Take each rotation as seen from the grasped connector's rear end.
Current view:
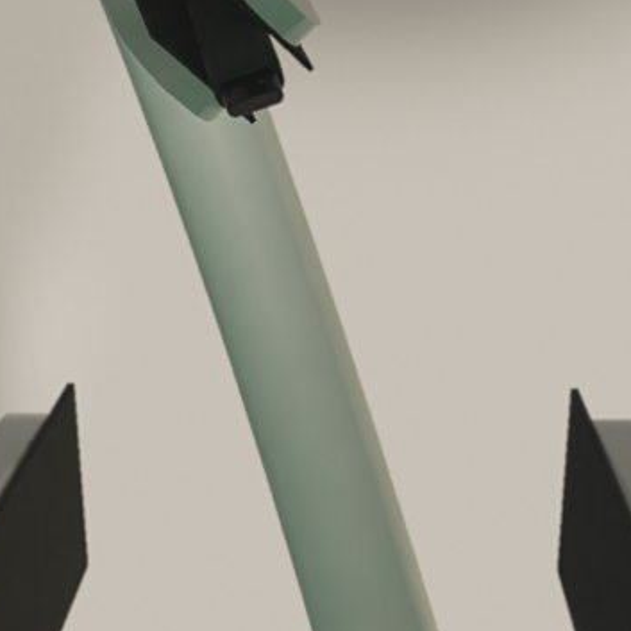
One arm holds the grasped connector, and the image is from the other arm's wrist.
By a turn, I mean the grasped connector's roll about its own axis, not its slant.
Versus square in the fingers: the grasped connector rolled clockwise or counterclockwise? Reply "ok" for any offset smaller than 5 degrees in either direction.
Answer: counterclockwise
